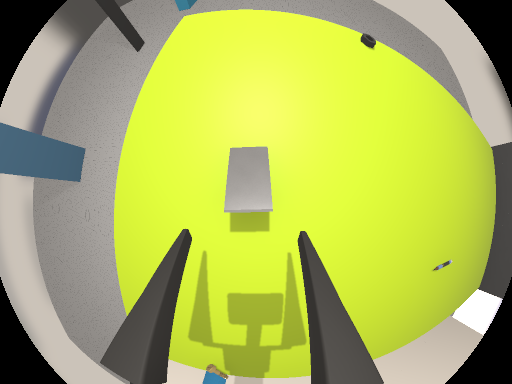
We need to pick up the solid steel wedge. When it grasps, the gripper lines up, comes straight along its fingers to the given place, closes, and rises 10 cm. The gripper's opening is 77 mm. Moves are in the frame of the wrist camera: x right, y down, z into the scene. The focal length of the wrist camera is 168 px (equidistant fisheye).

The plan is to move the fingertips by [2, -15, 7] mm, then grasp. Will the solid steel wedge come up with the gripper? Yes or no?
No
